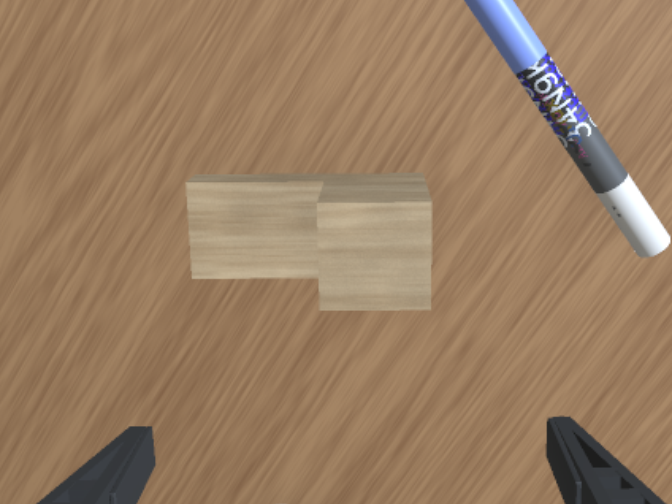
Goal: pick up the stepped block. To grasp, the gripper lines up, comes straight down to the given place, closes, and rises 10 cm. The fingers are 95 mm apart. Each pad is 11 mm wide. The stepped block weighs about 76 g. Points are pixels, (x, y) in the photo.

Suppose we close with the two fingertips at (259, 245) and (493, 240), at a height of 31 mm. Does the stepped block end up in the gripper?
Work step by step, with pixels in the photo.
Way in: clear.
The fingers overlap it by 18 mm from their tips.
Width at the pads: 42 mm
Once gripped, the pads press on it head-on.
Weight: about 76 g
Center of mass: (339, 233), 15 mm horizontally from the middle of where it's gripped
The pads can hold that.
Answer: Yes.
